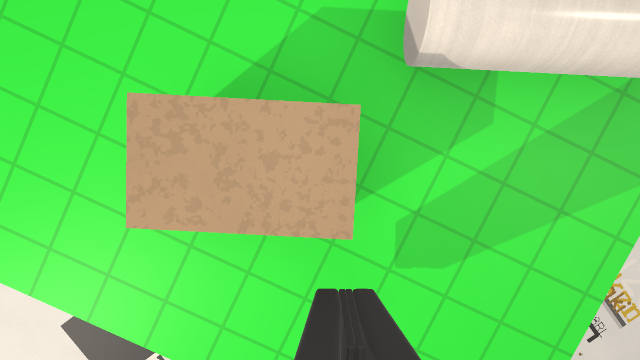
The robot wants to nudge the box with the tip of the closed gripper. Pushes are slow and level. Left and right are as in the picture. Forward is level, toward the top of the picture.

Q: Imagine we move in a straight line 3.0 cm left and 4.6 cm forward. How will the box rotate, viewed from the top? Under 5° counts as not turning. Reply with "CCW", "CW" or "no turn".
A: no turn

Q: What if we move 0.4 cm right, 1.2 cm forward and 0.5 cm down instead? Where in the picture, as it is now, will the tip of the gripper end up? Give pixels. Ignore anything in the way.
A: [354, 282]

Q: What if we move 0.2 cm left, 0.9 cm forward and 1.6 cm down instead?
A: [338, 277]

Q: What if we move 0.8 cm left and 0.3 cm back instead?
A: [324, 321]

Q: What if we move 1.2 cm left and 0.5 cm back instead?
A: [315, 327]
